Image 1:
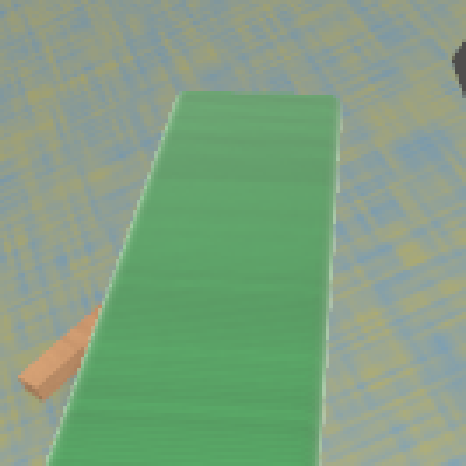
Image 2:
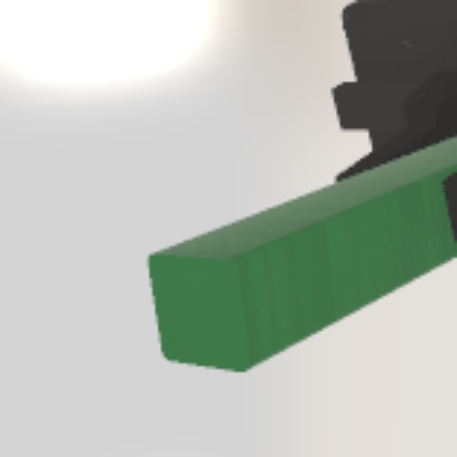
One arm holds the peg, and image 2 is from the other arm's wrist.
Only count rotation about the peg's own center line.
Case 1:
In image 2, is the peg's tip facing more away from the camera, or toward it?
toward
